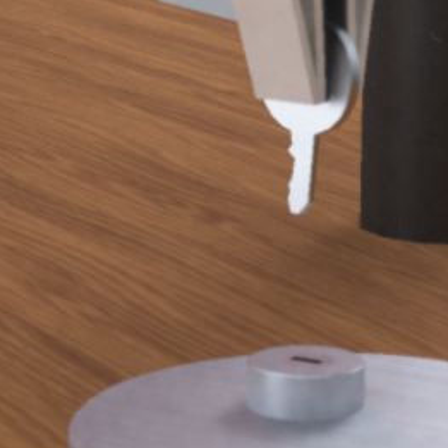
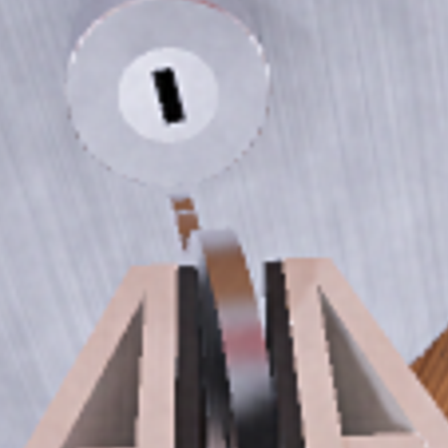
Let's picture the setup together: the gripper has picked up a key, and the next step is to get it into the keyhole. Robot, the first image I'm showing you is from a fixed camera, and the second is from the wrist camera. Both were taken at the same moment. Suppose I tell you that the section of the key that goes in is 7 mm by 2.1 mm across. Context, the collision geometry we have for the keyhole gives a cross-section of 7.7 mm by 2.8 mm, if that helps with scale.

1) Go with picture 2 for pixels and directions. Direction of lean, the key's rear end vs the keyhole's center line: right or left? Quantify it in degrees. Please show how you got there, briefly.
Tip at (178, 202)
30 mm back along its center line: (228, 375)
If it were straight, that would be at (199, 370)
The difference has a component of 28.0 px right
At about 11.76 px/mm, that's 28.0 / 11.76 = 2.4 mm
Its rear end leans asin(2.4 / 30) = 5° that way, so its tip points left
Answer: 5° right

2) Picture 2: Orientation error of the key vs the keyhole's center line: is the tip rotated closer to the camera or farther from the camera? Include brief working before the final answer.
If it were straight, the key would be seen about 28° from end-on
It's seen about 31° from end-on
Its rear end leans 31 - 28 = 3° farther from the camera, so its tip points closer to the camera
Answer: Closer

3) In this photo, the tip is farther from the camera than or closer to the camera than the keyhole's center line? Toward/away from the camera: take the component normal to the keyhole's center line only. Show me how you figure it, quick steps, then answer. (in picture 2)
Picture 2: tip at (178, 202), keyhole at (168, 96)
Picture 1: tip at (297, 212), keyhole at (306, 360)
Let g be the gap along the axis, d the offset away from picture 2's camera, and s the offset to the right in picture 2
s ≈ -0.4 mm
In picture 2 it looks 11.0 mm out along the axis: 0.4 g + 0.92 d = 11.0
In picture 1 it looks 33.1 mm out along the axis: 0.96 g - 0.16 d + 0.22 s = 33.1
Solving: g = 34.1 mm, d = -2.9 mm
Answer: Closer
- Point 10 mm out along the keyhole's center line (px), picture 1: (307, 317)
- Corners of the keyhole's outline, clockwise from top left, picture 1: (288, 359), (294, 356), (324, 361), (318, 364)
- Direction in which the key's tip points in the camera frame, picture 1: [-0.13, 0.97, 0.21]
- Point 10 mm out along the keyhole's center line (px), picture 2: (173, 129)
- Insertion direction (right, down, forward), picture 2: [-0.12, -0.56, 0.82]
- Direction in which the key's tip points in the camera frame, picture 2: [-0.20, -0.57, 0.79]
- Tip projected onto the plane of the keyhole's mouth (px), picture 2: (162, 75)
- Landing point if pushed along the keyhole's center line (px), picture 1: (295, 358)

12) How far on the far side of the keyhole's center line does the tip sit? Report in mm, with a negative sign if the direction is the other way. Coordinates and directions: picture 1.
1.4
